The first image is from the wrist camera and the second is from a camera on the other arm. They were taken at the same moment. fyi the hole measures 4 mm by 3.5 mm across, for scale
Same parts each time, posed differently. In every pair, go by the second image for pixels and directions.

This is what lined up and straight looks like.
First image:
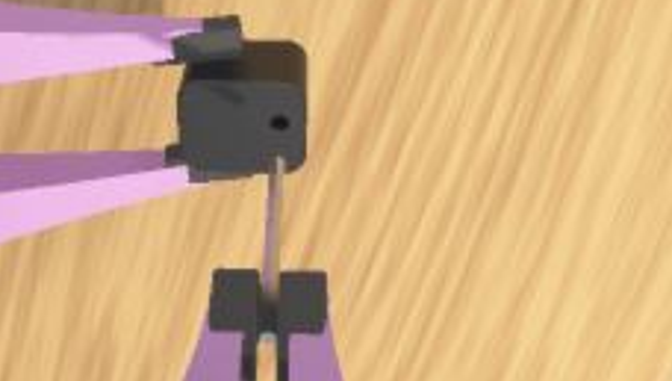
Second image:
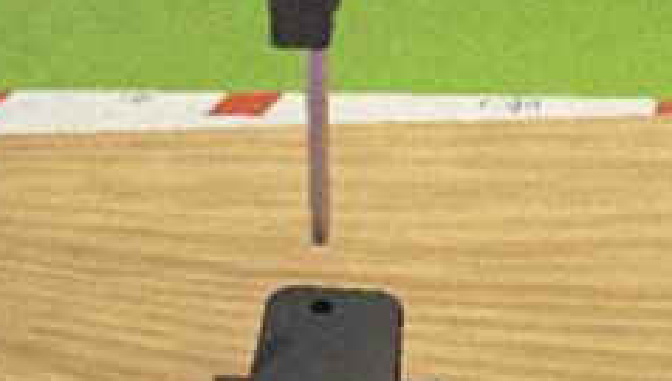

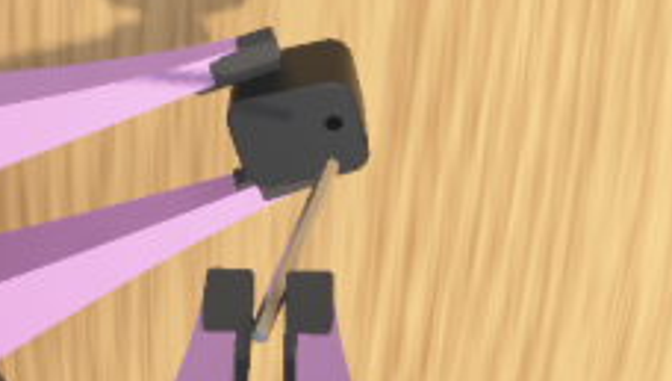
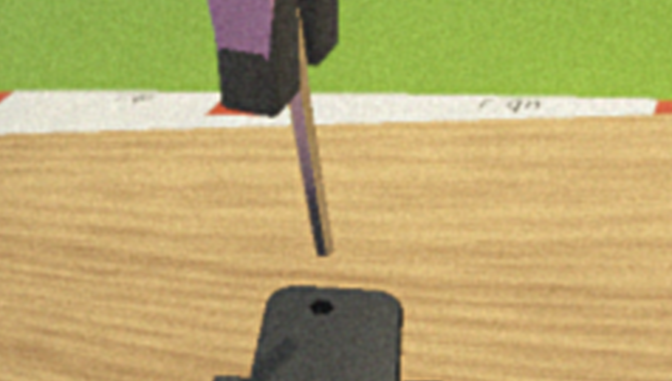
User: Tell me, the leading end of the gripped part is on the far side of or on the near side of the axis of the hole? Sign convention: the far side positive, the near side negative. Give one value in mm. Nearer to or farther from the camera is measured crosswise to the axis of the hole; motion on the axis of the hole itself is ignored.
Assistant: -1
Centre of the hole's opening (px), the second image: (321, 306)

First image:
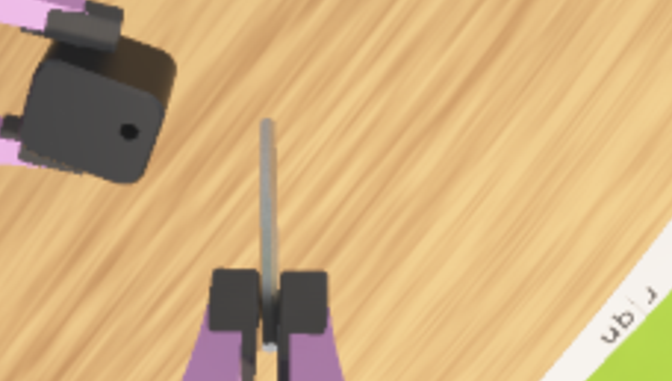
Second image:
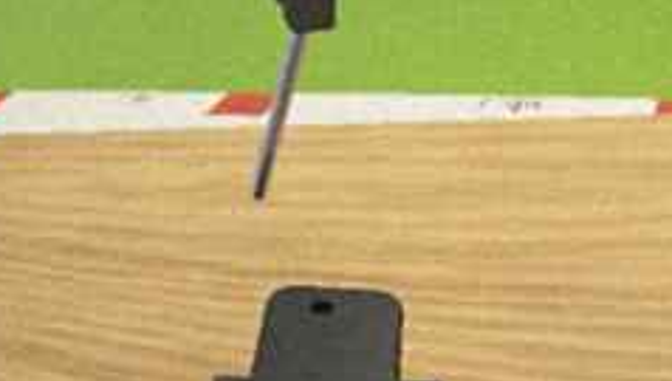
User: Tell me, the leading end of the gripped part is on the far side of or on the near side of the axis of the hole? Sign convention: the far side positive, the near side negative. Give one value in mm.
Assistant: 26
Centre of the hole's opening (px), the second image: (321, 306)
